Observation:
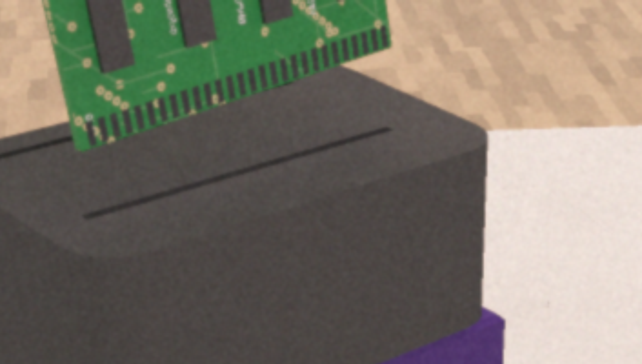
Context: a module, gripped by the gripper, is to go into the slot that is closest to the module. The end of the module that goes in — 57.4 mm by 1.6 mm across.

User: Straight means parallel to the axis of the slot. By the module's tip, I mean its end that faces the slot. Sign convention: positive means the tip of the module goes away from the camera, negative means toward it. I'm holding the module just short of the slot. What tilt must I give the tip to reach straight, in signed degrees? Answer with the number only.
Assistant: 4
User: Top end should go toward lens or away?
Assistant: toward
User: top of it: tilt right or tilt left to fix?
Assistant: right
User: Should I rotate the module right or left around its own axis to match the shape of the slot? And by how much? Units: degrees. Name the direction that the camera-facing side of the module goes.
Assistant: 0°
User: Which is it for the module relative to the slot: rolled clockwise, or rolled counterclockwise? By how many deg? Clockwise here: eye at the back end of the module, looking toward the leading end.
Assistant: 0°
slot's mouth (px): (247, 169)
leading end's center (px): (244, 95)
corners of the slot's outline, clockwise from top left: (83, 214), (383, 127), (391, 130), (90, 219)
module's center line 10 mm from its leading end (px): (233, 30)
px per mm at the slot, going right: 6.6
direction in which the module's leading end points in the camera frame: [0.07, 0.87, 0.49]
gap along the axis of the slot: 12.1 mm
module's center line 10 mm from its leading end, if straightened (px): (241, 31)
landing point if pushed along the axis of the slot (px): (247, 170)
